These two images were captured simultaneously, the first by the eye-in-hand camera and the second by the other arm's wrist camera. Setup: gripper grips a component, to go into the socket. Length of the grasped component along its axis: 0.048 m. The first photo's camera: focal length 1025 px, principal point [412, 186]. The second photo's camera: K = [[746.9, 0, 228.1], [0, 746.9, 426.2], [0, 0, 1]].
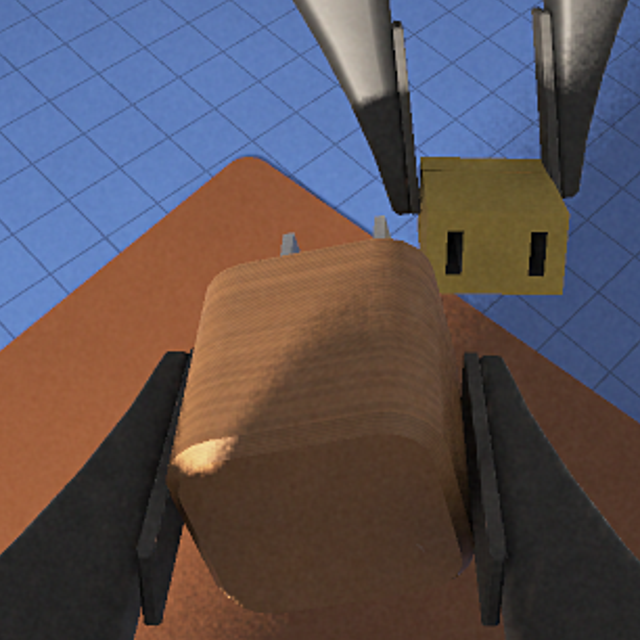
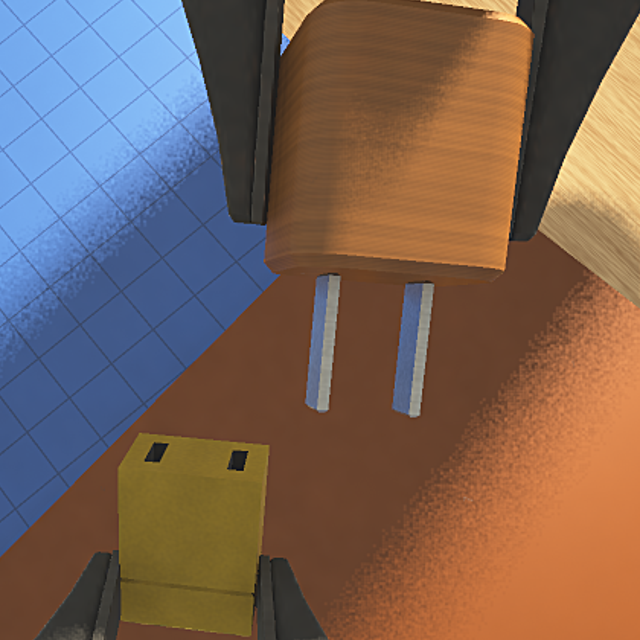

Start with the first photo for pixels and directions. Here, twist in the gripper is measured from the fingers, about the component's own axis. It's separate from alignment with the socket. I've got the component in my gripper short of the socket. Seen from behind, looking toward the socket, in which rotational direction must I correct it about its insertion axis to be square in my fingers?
Clockwise
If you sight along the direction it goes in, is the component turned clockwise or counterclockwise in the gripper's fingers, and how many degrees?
Counterclockwise, 14.5 degrees
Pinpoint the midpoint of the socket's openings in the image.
[496, 253]
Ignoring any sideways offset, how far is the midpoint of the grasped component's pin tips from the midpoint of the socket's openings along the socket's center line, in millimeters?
12 mm
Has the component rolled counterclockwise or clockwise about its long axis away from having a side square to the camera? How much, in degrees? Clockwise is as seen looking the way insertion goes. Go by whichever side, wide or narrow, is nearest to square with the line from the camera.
counterclockwise, 16.6°
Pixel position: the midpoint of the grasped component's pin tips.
[339, 241]
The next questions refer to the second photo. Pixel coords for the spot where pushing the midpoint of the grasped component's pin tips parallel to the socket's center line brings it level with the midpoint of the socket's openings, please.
[351, 490]
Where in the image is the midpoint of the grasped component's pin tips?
[361, 412]
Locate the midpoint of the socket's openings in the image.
[197, 456]
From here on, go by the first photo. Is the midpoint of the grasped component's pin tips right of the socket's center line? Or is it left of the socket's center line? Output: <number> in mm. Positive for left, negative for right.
22
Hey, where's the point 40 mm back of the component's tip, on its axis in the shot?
[328, 466]
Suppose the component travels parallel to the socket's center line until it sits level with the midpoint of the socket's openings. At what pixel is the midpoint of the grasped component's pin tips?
[342, 210]
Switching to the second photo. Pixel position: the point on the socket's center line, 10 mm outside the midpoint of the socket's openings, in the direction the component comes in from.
[199, 395]
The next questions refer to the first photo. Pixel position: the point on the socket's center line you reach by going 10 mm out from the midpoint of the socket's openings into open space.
[504, 280]
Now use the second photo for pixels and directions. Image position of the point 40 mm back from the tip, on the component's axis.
[391, 105]
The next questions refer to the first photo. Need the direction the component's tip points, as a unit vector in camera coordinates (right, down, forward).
[-0.03, -0.55, 0.84]
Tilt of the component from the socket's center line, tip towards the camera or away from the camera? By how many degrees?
towards, 14.1°
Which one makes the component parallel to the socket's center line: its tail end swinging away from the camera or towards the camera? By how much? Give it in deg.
towards, 14.1°
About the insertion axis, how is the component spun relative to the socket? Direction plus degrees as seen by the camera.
CCW 14.5°
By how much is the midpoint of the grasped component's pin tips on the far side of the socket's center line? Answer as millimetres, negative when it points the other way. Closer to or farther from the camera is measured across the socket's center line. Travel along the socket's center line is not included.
-10
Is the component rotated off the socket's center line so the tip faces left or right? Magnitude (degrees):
right, 1.8°
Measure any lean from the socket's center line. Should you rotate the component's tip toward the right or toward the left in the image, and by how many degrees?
Toward the left, 1.8°
